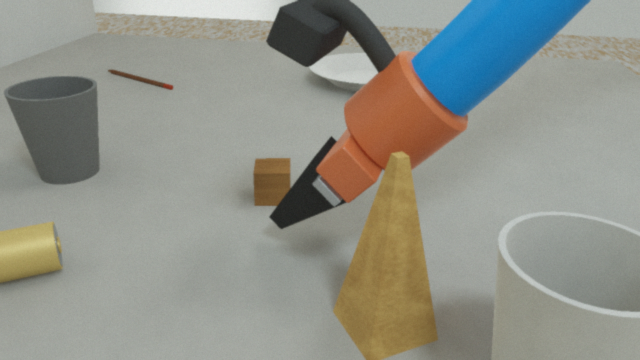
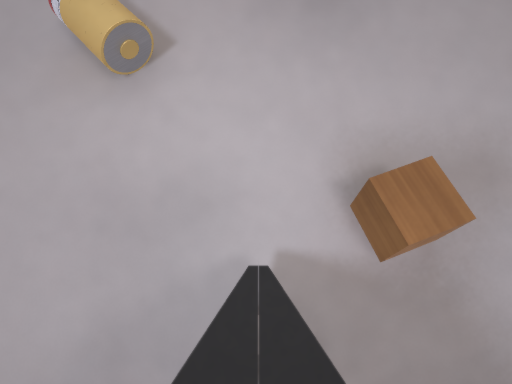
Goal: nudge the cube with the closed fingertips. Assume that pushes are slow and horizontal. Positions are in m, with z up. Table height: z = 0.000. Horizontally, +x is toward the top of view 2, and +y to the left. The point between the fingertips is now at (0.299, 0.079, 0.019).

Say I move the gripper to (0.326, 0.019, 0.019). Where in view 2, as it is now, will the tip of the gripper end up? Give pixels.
(399, 213)

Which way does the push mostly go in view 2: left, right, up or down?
right

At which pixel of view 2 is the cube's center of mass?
(405, 211)

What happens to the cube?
It slides along with almost no turn.

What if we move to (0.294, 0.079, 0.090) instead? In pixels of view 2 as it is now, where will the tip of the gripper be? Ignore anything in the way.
(258, 238)
